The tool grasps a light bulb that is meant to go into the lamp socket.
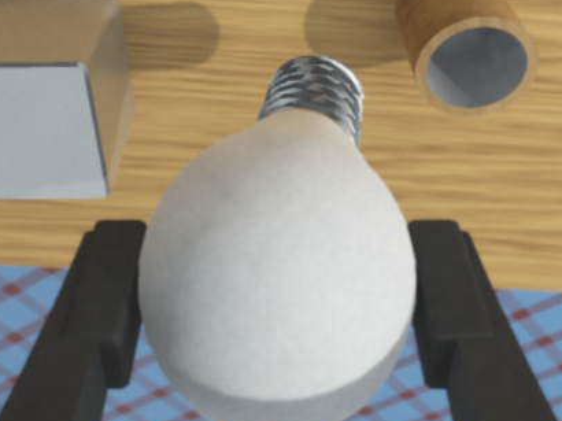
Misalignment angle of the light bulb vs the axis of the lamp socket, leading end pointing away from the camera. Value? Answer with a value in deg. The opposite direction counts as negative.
+8
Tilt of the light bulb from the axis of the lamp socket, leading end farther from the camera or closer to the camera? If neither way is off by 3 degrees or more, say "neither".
farther
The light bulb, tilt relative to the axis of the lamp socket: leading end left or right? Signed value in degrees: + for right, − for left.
+9
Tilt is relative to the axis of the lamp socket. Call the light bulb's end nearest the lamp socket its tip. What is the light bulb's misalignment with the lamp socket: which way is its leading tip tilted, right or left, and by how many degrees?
Right, 9 degrees
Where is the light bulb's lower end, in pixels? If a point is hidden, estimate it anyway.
[316, 93]
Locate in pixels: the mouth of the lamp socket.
[476, 68]
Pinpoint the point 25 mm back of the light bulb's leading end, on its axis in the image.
[293, 195]
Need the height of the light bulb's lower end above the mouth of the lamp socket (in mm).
5.5
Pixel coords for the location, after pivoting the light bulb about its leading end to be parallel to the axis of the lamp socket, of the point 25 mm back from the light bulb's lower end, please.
[326, 208]
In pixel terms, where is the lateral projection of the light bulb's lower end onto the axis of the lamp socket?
[486, 88]
